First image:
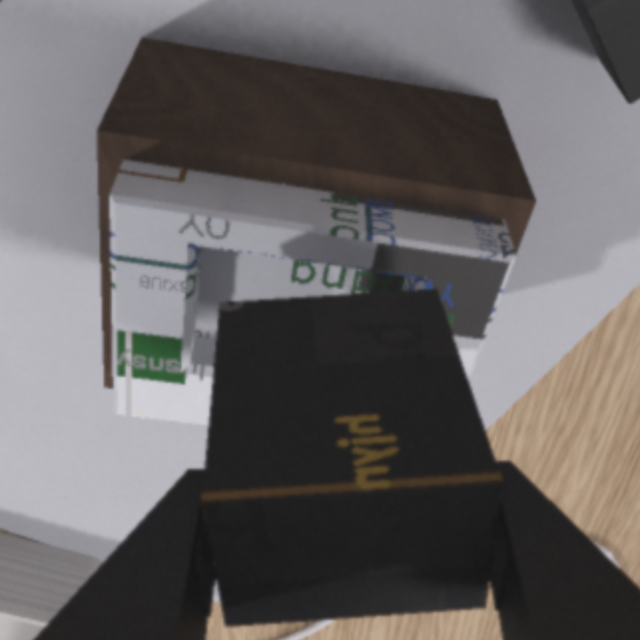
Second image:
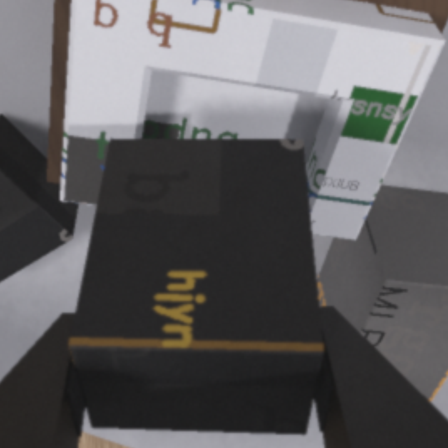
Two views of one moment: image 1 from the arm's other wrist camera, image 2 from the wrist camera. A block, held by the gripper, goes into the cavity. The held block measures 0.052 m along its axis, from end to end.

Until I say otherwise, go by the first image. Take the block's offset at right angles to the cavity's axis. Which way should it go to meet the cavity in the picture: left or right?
Left

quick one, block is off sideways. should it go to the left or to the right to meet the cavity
to the left

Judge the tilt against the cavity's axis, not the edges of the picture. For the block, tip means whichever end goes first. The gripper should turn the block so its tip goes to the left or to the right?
So the tip goes to the right.

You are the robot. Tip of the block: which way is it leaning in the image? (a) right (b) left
b

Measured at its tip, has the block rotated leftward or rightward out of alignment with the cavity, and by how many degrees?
Leftward, 3°

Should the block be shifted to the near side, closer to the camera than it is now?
No

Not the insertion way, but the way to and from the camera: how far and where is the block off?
2.5 mm too close to the camera

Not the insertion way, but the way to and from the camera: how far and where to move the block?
2.5 mm farther from the camera

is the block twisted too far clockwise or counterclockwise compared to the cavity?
counterclockwise

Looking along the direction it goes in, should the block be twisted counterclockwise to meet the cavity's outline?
No.

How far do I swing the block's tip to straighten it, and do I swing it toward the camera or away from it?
5°, toward the camera

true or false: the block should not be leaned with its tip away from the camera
true
